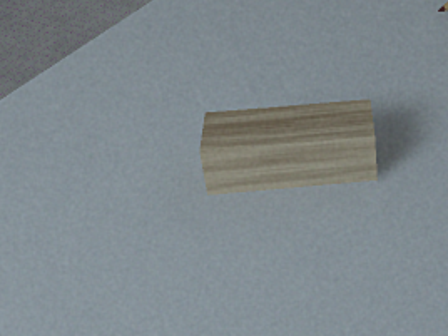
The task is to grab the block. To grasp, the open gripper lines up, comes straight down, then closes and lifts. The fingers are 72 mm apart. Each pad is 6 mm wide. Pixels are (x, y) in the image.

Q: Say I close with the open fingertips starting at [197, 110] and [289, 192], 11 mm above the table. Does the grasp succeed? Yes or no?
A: Yes
